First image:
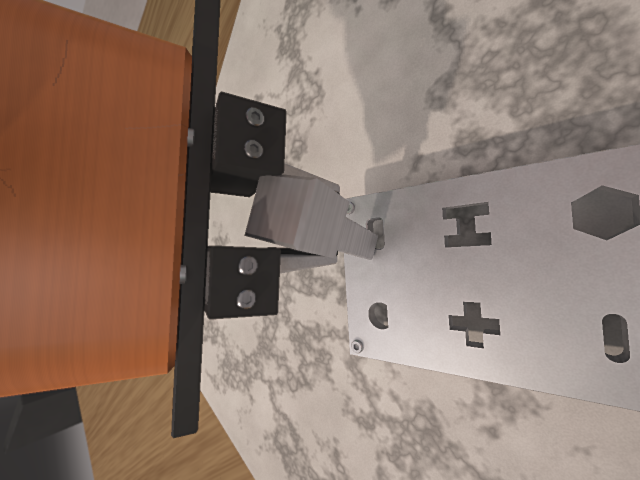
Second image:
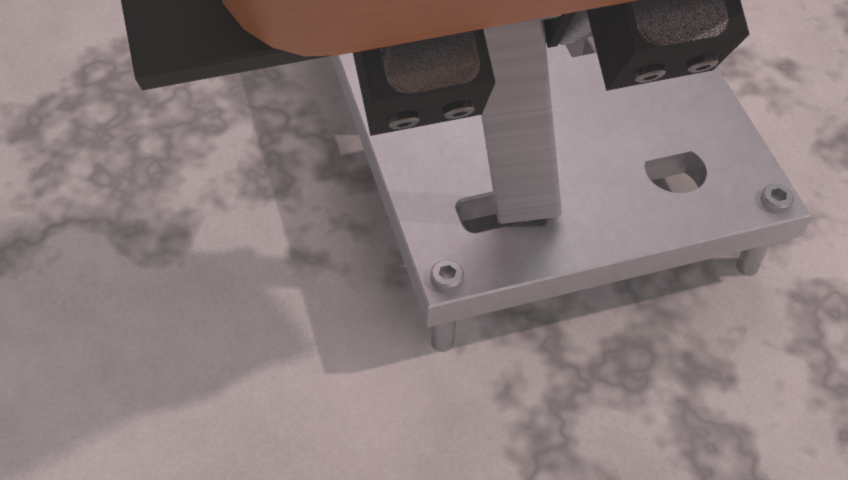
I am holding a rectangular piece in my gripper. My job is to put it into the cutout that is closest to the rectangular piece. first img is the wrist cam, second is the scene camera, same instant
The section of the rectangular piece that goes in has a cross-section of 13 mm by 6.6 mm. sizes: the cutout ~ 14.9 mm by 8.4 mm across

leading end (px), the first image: (369, 246)
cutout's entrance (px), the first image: (375, 233)
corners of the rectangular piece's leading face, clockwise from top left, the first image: (366, 232), (378, 234), (372, 260), (359, 257)
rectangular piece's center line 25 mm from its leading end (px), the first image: (350, 238)
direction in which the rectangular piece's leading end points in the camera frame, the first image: [0.47, 0.14, 0.87]
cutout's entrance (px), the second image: (495, 209)
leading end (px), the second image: (528, 209)
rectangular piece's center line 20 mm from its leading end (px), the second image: (519, 137)
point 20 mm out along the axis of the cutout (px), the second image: (503, 144)
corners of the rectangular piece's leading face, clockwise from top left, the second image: (495, 202), (559, 194), (562, 217), (498, 225)
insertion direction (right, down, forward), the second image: [-0.02, 0.60, 0.80]
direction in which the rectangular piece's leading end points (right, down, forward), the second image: [0.15, 0.67, 0.73]
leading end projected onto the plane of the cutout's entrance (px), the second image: (528, 214)
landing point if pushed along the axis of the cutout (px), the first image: (370, 246)

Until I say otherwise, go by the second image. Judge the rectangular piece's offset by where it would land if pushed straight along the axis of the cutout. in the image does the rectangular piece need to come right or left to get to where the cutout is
left

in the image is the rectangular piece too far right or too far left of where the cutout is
too far right

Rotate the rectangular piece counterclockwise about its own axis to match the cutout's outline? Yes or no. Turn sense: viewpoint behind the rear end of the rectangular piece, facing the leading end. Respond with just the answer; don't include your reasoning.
yes

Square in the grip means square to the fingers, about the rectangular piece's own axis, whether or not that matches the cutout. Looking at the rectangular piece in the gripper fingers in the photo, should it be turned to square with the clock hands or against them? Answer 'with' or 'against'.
against

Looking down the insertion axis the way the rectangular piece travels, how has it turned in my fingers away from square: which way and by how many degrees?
Clockwise, 11 degrees

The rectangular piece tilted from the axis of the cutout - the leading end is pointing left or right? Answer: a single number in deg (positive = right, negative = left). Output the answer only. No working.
11

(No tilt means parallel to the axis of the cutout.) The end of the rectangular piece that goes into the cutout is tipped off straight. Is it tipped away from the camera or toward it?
toward

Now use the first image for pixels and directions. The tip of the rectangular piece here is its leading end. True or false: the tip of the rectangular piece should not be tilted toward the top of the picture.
False
